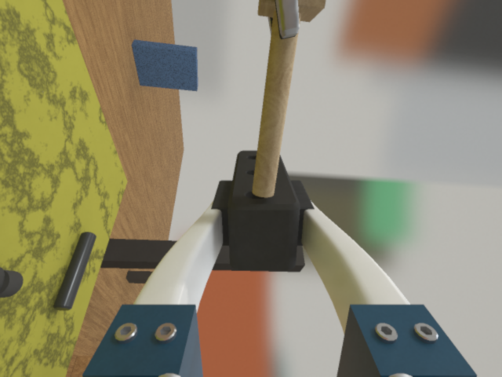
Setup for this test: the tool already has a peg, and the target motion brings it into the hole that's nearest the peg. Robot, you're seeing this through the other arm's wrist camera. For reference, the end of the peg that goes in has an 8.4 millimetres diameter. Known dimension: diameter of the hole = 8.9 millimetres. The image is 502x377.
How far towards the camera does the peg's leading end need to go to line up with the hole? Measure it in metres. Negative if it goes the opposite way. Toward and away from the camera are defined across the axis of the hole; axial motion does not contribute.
-0.006

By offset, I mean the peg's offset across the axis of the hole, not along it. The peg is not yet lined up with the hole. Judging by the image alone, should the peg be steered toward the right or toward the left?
Toward the left

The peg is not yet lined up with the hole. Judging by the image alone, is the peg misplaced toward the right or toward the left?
Toward the right

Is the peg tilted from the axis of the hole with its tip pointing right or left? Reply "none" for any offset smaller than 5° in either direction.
left

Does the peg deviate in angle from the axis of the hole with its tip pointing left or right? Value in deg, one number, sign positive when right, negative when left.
-6

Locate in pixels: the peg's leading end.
(262,192)

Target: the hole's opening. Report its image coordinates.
(256,194)

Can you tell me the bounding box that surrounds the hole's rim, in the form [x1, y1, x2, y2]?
[245, 190, 266, 198]

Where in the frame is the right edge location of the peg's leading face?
(273,194)

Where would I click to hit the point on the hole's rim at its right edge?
(266,194)

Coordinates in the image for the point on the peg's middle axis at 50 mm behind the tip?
(282,48)

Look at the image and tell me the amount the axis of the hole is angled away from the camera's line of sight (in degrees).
67°

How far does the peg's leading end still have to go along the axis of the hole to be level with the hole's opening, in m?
0.003 m

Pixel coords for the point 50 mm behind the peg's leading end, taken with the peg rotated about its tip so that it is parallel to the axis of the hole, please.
(265,47)

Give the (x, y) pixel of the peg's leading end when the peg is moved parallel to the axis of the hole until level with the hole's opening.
(262,199)

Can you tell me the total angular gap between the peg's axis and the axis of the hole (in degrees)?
6°
